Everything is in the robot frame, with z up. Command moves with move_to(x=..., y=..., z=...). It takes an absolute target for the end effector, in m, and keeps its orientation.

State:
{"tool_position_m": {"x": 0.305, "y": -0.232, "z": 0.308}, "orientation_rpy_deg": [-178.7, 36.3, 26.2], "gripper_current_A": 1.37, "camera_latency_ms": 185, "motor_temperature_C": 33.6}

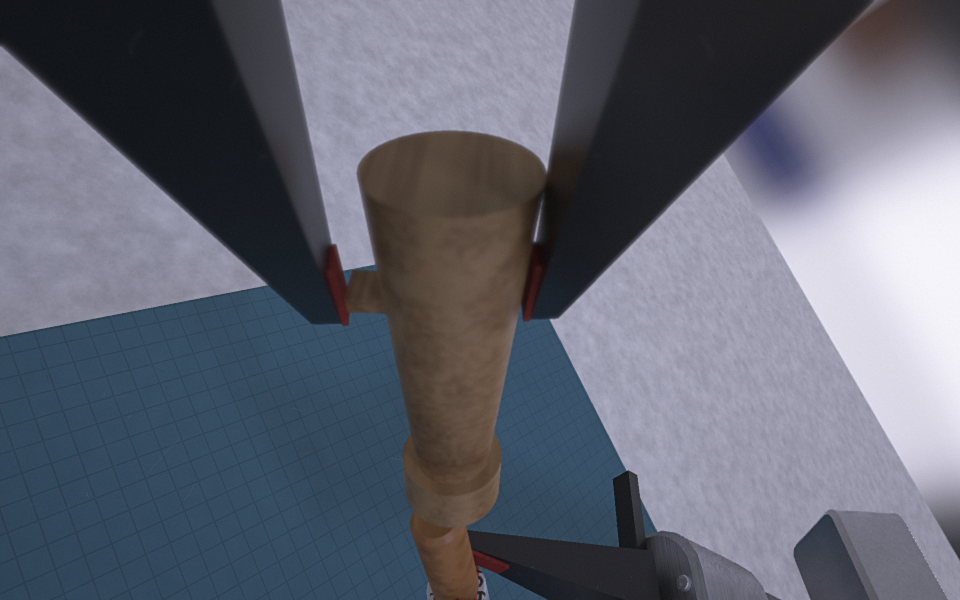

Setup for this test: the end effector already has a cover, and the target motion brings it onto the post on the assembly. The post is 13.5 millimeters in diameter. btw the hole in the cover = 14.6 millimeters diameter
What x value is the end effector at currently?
0.305 m
